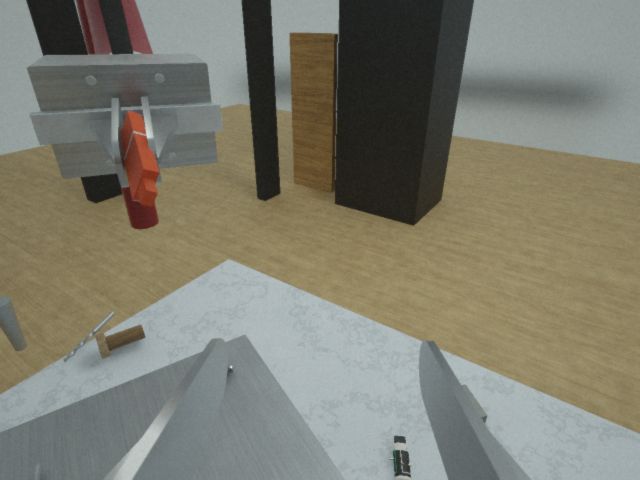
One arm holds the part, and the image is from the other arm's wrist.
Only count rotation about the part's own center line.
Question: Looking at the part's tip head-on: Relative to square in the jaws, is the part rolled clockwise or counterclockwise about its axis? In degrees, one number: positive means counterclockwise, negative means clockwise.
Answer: -26
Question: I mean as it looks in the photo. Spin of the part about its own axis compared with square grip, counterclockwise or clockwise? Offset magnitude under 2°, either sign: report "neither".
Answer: clockwise
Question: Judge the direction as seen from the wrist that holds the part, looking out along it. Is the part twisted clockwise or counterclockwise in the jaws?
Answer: counterclockwise
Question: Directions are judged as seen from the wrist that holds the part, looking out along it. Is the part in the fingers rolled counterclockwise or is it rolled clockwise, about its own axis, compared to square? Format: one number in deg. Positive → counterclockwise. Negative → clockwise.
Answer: +26
